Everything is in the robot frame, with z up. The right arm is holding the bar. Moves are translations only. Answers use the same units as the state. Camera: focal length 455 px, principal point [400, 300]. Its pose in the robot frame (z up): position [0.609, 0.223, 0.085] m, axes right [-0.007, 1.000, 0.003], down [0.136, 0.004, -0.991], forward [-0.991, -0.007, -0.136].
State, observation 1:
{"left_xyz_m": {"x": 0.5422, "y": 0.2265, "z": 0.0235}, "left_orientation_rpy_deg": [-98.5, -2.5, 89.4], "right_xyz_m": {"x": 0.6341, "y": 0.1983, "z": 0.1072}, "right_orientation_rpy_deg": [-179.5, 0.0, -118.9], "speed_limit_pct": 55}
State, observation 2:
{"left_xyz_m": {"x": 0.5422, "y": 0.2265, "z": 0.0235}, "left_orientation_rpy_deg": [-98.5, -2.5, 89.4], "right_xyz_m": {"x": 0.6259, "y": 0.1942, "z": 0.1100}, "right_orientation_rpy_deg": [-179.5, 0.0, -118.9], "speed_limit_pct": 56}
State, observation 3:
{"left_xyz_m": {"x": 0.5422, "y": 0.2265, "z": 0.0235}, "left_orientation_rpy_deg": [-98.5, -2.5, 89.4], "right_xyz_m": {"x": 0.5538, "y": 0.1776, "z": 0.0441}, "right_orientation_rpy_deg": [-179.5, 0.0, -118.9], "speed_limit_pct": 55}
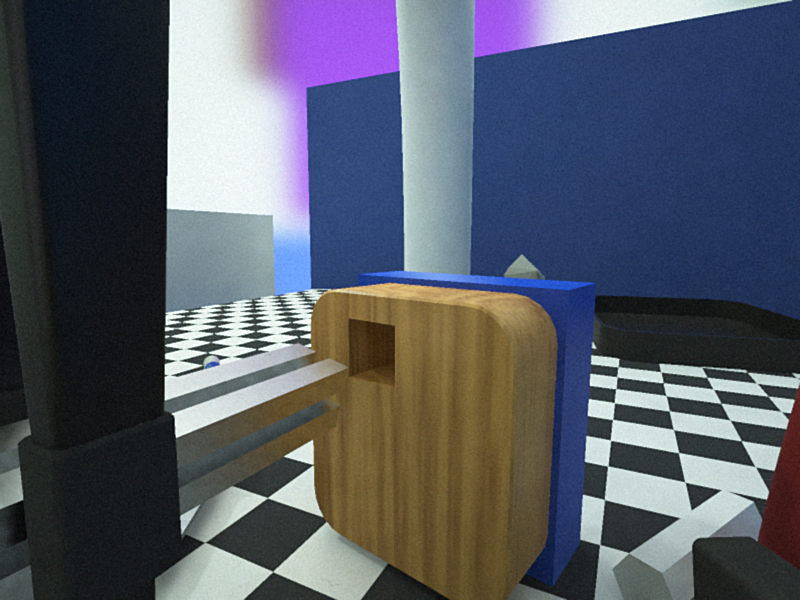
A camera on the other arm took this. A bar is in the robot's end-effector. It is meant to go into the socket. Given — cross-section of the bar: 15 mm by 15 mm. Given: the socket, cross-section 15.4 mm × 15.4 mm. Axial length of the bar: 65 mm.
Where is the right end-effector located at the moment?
{"x": 0.5538, "y": 0.1776, "z": 0.0441}
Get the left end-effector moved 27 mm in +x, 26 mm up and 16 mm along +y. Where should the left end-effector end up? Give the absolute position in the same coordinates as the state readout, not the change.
{"x": 0.5692, "y": 0.2425, "z": 0.0495}
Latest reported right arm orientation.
[-179.5, 0.0, -118.9]
